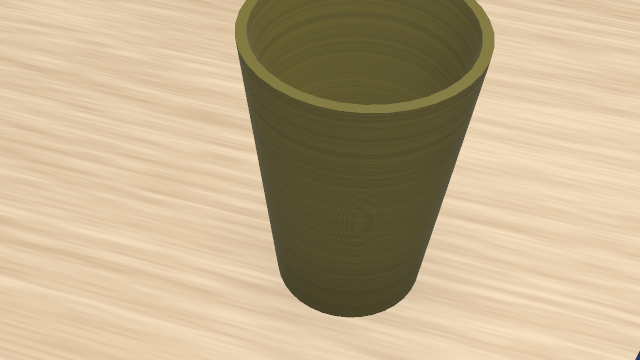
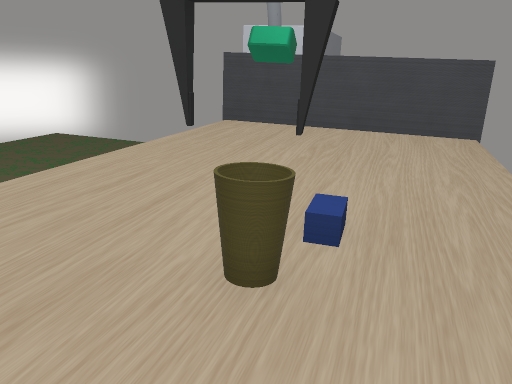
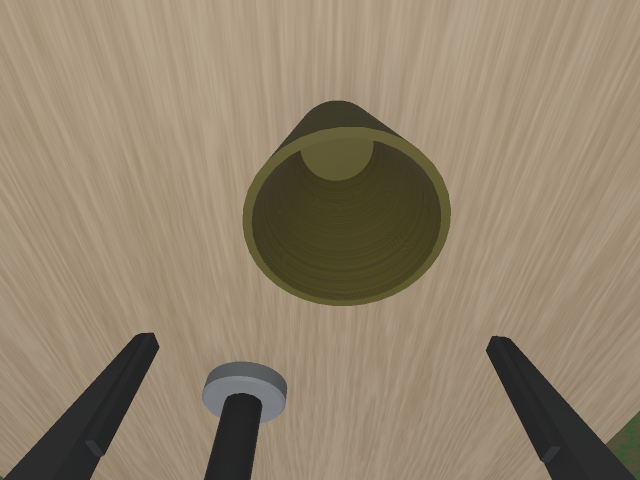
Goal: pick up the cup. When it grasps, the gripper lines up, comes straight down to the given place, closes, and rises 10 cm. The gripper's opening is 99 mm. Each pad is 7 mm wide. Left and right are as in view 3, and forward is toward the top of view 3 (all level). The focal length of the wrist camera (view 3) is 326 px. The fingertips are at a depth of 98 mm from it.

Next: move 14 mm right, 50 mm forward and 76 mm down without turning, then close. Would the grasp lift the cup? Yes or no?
No
